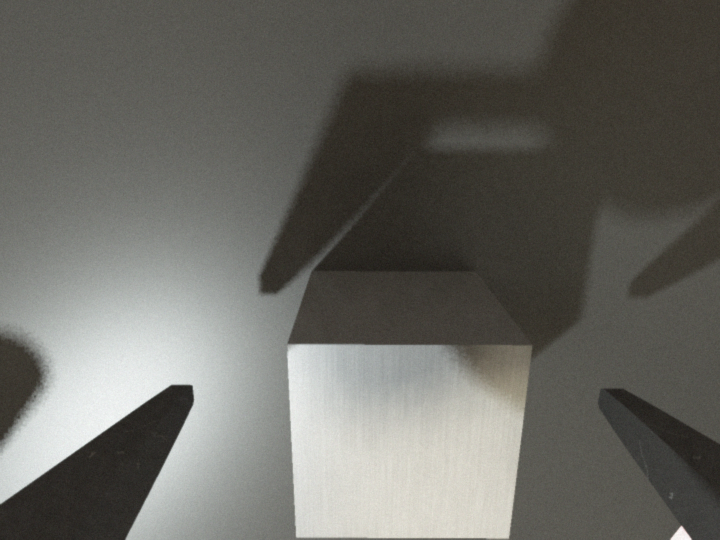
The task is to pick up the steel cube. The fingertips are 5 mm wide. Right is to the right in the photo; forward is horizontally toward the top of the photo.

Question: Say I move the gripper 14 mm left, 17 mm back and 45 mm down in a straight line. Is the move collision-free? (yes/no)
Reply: no
